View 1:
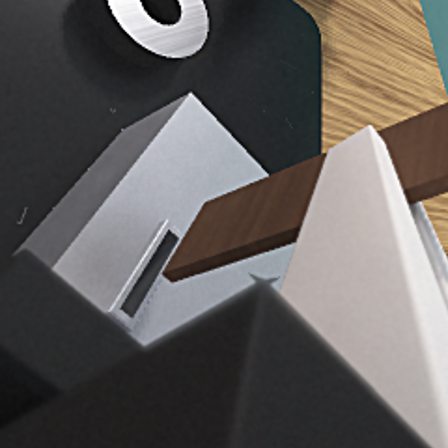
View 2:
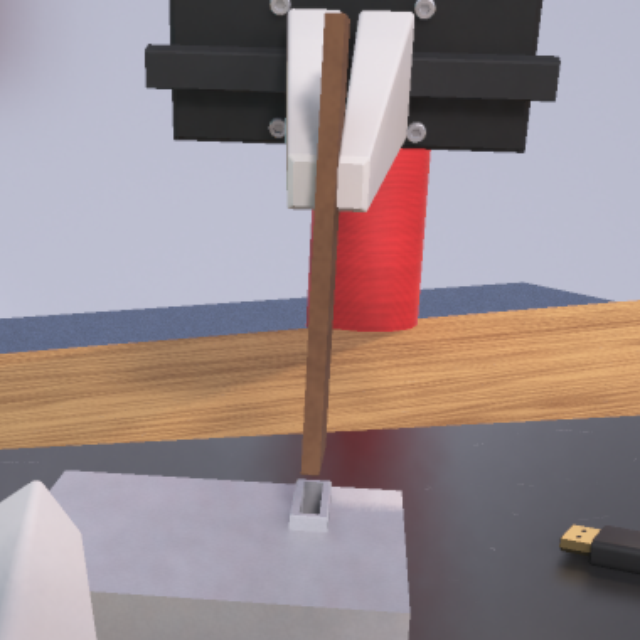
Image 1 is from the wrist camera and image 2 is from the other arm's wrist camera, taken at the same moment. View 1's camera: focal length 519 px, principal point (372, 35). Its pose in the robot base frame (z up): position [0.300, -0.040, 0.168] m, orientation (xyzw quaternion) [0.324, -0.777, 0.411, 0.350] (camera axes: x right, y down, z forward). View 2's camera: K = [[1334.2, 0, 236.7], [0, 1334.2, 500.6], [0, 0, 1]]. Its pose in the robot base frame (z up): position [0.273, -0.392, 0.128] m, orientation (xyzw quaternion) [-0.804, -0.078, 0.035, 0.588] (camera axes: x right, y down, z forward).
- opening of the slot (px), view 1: (151, 270)
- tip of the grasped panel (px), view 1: (188, 240)
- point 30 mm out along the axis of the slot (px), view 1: (233, 242)
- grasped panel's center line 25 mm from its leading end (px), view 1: (257, 214)
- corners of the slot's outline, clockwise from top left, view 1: (168, 228), (179, 238), (132, 318), (119, 308)
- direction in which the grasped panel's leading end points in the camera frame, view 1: [-0.81, 0.41, 0.42]
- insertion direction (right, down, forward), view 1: [-0.81, 0.41, 0.42]
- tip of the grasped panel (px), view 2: (313, 460)
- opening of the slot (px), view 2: (311, 497)
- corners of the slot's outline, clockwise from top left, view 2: (304, 481), (323, 482), (319, 514), (299, 513)
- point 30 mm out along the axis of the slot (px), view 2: (319, 361)
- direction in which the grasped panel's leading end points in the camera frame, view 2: [-0.03, 0.95, 0.31]
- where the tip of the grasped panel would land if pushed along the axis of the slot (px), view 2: (311, 506)
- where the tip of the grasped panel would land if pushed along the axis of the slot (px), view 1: (163, 249)

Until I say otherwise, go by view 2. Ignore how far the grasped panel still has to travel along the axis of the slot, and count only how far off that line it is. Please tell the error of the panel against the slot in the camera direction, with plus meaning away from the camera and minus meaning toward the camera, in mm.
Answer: -6.3 mm

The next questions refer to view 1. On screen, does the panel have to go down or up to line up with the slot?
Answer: Down

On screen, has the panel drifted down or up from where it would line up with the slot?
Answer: Up

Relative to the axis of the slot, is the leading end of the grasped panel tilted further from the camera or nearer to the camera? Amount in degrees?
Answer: 0°
